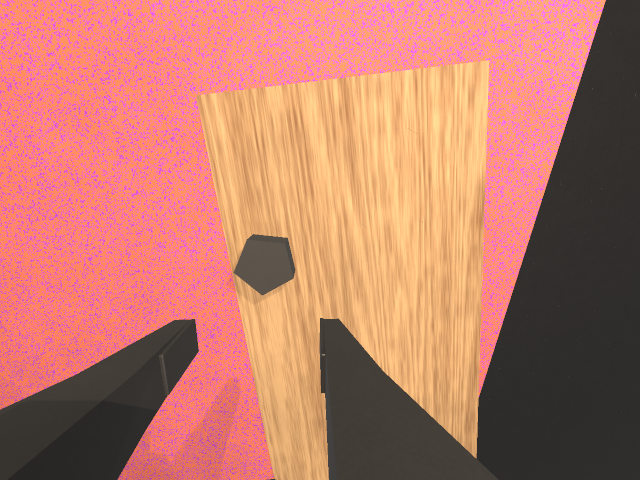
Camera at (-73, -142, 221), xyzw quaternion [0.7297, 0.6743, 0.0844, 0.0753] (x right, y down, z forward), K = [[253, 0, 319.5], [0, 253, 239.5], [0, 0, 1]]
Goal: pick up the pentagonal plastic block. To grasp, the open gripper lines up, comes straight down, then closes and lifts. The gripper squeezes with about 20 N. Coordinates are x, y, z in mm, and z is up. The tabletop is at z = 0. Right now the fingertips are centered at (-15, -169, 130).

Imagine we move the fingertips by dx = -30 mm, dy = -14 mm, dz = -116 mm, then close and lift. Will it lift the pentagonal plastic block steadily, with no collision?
No

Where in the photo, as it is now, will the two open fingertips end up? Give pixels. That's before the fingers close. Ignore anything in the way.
(237, 220) and (296, 221)
